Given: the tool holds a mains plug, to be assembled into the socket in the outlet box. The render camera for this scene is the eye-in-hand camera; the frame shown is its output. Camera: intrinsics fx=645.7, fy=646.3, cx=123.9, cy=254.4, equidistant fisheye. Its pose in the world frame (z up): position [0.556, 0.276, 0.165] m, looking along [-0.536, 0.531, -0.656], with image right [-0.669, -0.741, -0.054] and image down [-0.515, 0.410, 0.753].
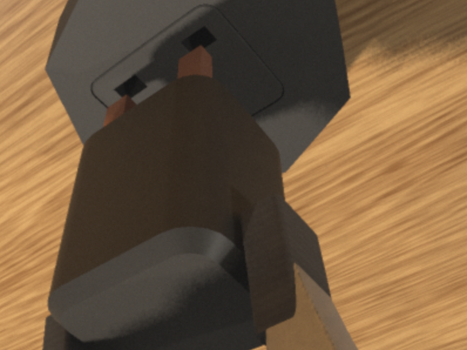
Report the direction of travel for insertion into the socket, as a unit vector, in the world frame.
[0.00, 0.00, -1.00]
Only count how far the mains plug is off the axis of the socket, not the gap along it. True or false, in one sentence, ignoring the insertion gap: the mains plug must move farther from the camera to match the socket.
True, it must move farther from the camera.
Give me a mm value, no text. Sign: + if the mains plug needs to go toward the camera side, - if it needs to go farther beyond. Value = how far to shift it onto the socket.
-2.0
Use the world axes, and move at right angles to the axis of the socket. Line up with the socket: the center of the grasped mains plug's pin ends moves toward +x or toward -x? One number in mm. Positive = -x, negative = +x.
+2.3
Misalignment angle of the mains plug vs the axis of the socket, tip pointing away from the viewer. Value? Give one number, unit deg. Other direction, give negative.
+1.3
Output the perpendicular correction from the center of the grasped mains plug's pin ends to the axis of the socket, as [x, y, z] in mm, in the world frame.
[-2.3, 0.2, 0.0]
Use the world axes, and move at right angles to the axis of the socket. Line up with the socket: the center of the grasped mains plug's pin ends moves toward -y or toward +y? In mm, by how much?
+y, 0.2 mm
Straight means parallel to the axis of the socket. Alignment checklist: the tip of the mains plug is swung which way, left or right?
right
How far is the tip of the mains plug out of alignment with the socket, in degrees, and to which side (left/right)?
2.4 degrees, right
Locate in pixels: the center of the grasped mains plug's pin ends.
[183, 108]
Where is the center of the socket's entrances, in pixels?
[187, 89]
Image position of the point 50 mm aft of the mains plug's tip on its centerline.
[174, 265]
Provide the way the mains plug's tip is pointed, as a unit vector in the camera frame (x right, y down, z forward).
[0.10, -0.74, 0.67]
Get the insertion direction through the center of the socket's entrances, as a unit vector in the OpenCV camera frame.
[0.05, -0.75, 0.66]
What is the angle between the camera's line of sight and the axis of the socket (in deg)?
34.2°
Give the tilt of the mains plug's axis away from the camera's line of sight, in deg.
34.7°
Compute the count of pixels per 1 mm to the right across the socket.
3.9
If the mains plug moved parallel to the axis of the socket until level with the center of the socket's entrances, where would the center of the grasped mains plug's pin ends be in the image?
[182, 83]
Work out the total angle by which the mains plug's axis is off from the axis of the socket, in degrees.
2.8°
